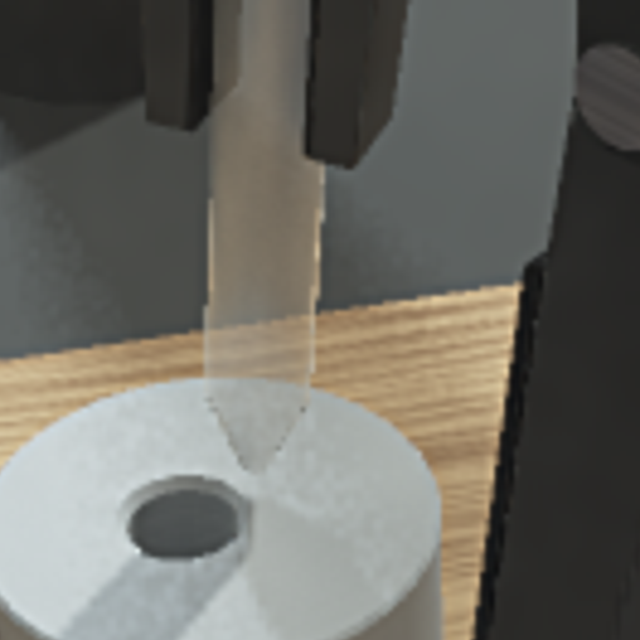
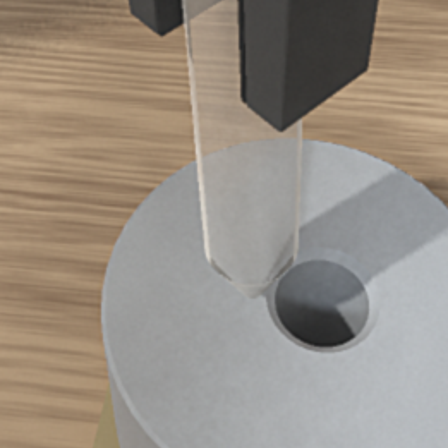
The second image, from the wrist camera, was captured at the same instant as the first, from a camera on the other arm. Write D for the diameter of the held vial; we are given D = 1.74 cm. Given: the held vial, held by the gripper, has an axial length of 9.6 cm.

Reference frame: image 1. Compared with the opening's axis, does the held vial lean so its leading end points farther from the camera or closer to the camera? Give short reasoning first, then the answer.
Leading end at [254, 465]
50 mm back along its center line: [265, 219]
If it were straight, that would be at [235, 213]
The difference has a component of 7.2 px closer to the camera
At about 3.26 px/mm, that's 7.2 / 3.26 = 2.2 mm
Its back end leans asin(2.2 / 50) = 3° that way, so its leading end points farther from the camera
Answer: Farther
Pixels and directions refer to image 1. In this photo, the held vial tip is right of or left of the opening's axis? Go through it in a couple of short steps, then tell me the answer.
Leading end at [254, 465], opening at [181, 516]
Gap along the axis ≈ 4.9 mm
Pushed straight in, it lands at [256, 488]
Its miss has a component of 76.4 px right
Scale that way ≈ 5.83 px/mm
Offset = 76.4 / 5.83 = 13.1 mm
Answer: Right
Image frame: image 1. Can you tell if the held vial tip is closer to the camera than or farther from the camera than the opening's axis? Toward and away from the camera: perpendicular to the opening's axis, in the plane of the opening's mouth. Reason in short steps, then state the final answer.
Image 1: leading end at [254, 465], opening at [181, 516]
Image 2: leading end at [252, 288], opening at [323, 298]
Let g be the gap along the axis, d the offset away from image 1's camera, and s the offset to the right in image 1
s ≈ 13.1 mm
In image 1 it looks 7.4 mm out along the axis: 0.78 g + 0.63 d - 0.02 s = 7.4
In image 2 it looks -1.8 mm out along the axis: 0.47 g - 0.88 d + 0.1 s = -1.8
Solving: g = 4.9 mm, d = 6.1 mm
Answer: Farther
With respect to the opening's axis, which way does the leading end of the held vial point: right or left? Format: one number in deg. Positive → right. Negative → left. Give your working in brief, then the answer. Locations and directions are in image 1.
Leading end at [254, 465]
50 mm back along its center line: [265, 219]
If it were straight, that would be at [235, 213]
The difference has a component of 28.9 px right
At about 6.41 px/mm, that's 28.9 / 6.41 = 4.5 mm
Its back end leans asin(4.5 / 50) = 5° that way, so its leading end points left
Answer: -5
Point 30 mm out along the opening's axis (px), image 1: [166, 372]
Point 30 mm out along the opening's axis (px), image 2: [341, 219]
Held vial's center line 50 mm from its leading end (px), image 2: [247, 119]
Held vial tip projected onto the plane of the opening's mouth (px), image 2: [251, 300]
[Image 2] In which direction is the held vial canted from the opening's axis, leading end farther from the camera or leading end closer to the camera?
Closer
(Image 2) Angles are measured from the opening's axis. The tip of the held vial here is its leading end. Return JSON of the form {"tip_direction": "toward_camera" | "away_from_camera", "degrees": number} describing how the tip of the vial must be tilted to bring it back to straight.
{"tip_direction": "away_from_camera", "degrees": 3}
